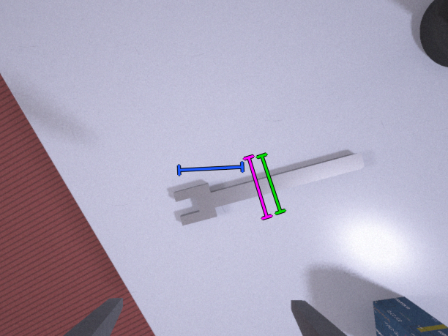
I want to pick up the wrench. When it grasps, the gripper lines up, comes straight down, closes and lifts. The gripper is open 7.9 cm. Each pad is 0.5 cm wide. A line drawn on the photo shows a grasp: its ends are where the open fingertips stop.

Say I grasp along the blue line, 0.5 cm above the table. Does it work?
No.
